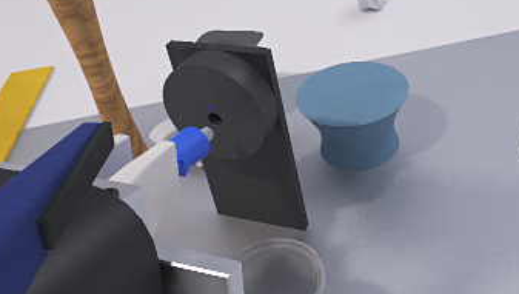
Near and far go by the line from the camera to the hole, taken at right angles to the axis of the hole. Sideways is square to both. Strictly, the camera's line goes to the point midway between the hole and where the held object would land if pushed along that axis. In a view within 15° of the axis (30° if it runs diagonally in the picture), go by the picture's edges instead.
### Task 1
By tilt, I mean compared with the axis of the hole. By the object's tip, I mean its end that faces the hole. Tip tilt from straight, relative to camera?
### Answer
12° away from the camera.
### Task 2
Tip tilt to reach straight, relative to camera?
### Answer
12° toward the camera.
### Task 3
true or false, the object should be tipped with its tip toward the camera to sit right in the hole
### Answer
true
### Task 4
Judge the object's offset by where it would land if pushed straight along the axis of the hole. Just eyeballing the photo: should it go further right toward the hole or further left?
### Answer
It should go further left.
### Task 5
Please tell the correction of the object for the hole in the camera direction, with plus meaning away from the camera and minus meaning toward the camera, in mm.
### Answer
+2 mm
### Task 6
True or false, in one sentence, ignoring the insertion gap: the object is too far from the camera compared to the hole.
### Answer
False, it is not too far from the camera.
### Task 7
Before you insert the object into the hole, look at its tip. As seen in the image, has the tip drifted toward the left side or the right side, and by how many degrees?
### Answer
The right side, 9 degrees
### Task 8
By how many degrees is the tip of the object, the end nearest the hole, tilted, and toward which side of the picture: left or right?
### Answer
9° to the right
